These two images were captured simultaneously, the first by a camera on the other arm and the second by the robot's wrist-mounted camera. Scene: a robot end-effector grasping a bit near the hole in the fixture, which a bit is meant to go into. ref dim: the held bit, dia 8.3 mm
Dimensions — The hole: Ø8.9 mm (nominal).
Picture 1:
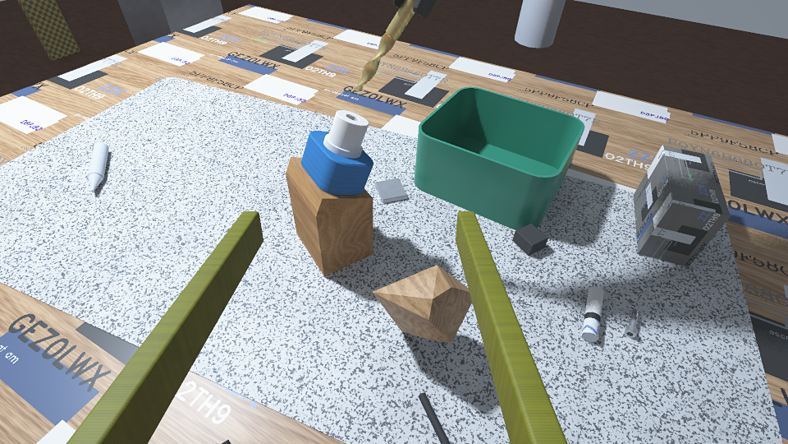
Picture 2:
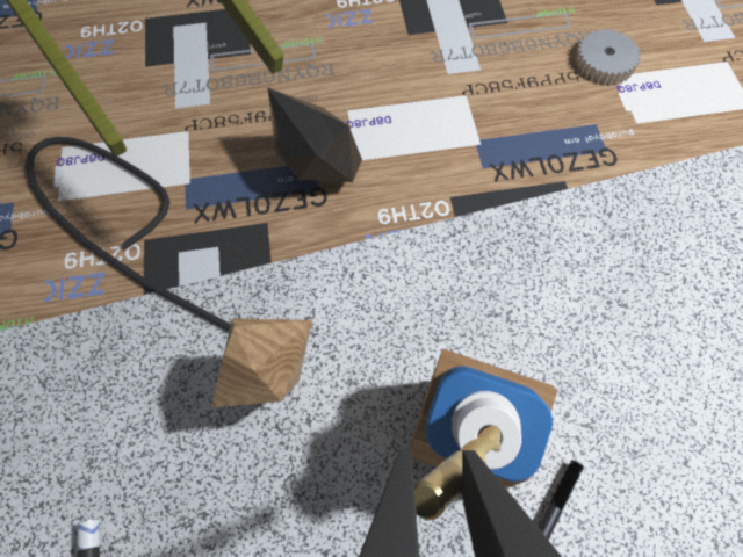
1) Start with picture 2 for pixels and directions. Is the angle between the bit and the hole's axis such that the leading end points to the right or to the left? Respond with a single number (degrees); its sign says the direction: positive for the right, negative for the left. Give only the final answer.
16
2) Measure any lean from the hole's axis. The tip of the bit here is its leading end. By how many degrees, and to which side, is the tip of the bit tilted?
16° to the right
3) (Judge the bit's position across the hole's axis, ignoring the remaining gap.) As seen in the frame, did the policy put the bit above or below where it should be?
Above
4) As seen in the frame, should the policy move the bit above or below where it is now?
Below
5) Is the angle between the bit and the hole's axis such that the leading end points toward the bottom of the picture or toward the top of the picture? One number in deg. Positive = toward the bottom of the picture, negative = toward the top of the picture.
1
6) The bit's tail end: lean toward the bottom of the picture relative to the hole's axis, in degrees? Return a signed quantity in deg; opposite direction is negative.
-1
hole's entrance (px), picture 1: (352, 117)
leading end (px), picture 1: (357, 89)
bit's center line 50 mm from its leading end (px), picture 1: (401, 19)
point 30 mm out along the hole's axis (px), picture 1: (368, 74)
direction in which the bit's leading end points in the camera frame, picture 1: [-0.55, 0.60, 0.58]
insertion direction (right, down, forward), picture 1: [-0.37, 0.80, 0.48]
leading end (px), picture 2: (494, 437)
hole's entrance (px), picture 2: (489, 437)
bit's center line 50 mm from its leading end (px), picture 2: (452, 476)
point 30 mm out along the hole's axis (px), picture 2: (496, 460)
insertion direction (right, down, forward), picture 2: [0.14, 0.04, 0.99]
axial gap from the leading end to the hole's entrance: 19 mm
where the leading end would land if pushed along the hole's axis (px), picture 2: (490, 425)
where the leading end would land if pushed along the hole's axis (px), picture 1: (348, 117)
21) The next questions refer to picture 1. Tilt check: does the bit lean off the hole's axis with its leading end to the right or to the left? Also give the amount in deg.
left, 12°
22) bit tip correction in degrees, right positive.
12
